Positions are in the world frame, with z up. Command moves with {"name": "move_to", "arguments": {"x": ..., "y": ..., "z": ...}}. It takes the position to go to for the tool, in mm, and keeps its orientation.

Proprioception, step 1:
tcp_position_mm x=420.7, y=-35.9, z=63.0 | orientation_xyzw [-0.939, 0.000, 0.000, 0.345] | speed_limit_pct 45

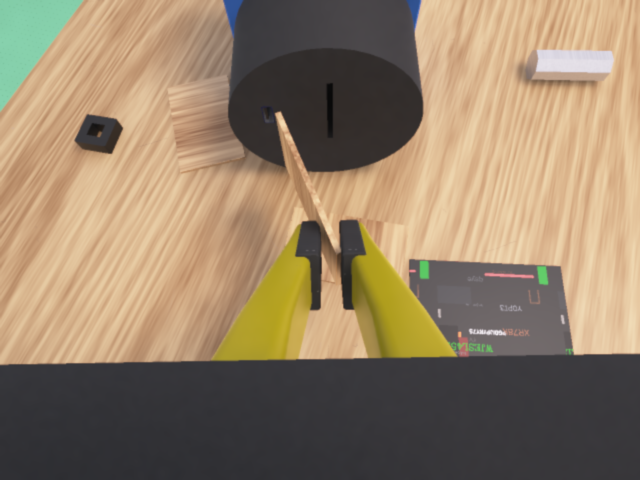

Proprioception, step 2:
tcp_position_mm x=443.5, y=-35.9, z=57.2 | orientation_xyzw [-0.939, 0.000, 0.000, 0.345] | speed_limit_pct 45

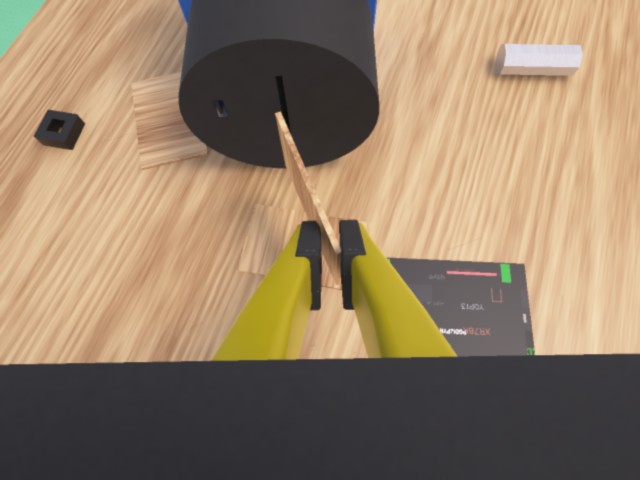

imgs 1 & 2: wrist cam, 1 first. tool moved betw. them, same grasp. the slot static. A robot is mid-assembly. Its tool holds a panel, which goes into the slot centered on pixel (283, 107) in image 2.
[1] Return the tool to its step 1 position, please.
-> {"name": "move_to", "arguments": {"x": 420.7, "y": -35.9, "z": 63.0}}

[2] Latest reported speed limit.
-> 45%
